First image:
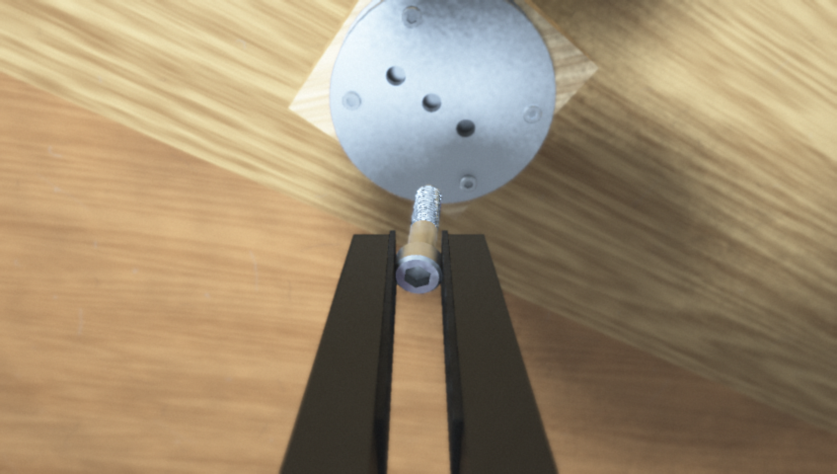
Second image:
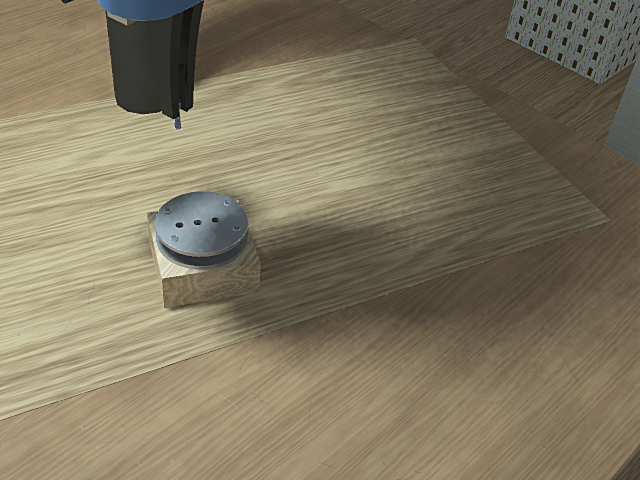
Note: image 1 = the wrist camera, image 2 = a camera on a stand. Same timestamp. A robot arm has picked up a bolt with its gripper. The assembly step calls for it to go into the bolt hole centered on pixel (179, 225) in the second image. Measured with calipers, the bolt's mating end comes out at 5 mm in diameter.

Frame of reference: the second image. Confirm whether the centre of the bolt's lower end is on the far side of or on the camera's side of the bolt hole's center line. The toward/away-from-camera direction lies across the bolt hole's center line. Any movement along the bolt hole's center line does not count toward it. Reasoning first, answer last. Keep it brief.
The second image: tip at (178, 127), bolt hole at (179, 225)
The first image: tip at (429, 195), bolt hole at (395, 76)
Let g be the gap along the axis, d the offset away from the second image's camera, and s the offset to the right in the second image
s ≈ 2.8 mm
In the second image it looks 72.4 mm out along the axis: 0.74 g + 0.67 d = 72.4
In the first image it looks 20.8 mm out along the axis: 0.31 g - 0.75 d + 0.59 s = 20.8
Solving: g = 88.0 mm, d = 10.8 mm
So: Far side
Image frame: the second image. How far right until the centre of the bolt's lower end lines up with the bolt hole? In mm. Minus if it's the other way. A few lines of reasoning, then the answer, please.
Tip at (178, 127), bolt hole at (179, 225)
Gap along the axis ≈ 88.4 mm
Pushed straight in, it lands at (182, 216)
Its miss has a component of 3.5 px right
Scale that way ≈ 1.25 px/mm
Offset = 3.5 / 1.25 = 2.8 mm
So: -2.8
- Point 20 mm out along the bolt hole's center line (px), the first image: (393, 97)
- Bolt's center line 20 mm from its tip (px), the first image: (419, 260)
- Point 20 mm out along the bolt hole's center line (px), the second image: (178, 206)
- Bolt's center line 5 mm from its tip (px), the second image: (177, 122)
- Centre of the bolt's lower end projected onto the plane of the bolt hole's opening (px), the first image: (424, 59)
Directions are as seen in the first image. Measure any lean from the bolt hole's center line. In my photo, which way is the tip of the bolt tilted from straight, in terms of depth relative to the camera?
Toward the camera
